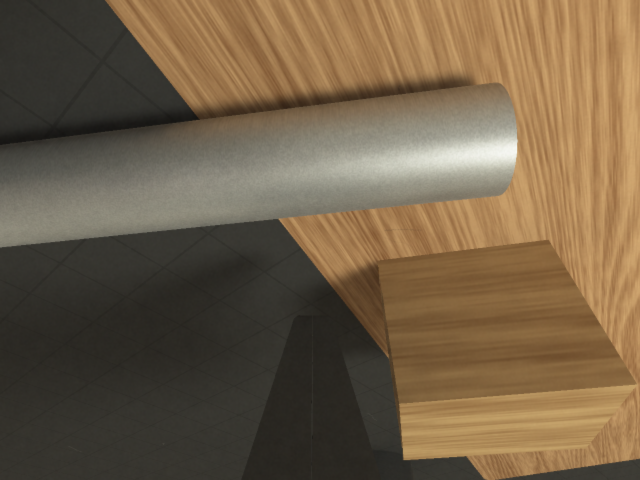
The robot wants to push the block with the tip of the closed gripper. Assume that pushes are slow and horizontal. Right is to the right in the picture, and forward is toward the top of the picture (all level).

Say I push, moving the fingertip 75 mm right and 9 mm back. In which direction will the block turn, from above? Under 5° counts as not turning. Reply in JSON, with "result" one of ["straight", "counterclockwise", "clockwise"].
{"result": "clockwise"}

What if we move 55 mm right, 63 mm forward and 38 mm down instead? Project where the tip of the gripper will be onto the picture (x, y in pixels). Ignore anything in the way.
(506, 74)

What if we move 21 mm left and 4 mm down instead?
(249, 310)

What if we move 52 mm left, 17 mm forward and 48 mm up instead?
(53, 469)

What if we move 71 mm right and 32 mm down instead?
(501, 247)

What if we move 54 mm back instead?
(314, 397)

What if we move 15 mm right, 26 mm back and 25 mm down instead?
(349, 307)

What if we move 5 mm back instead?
(312, 328)
